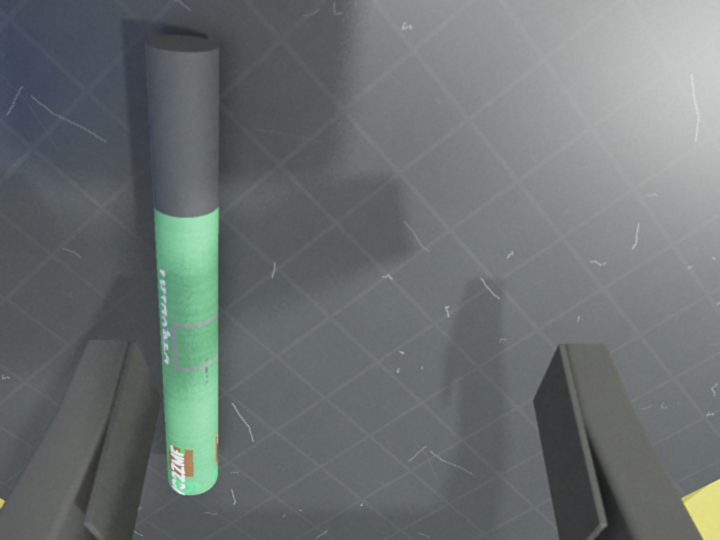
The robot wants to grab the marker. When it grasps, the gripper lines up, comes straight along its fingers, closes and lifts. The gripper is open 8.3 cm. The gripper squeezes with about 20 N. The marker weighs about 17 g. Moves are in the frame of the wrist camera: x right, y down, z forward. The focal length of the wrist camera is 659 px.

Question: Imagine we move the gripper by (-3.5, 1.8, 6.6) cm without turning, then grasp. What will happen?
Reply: It's held firmly, and lifts cleanly.

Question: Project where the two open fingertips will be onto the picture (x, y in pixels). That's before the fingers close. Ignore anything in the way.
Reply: (105, 395) and (373, 396)

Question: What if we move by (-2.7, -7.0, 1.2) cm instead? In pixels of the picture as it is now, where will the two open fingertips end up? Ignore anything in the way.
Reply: (50, 53) and (413, 58)

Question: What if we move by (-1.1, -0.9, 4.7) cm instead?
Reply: (164, 311) and (459, 314)
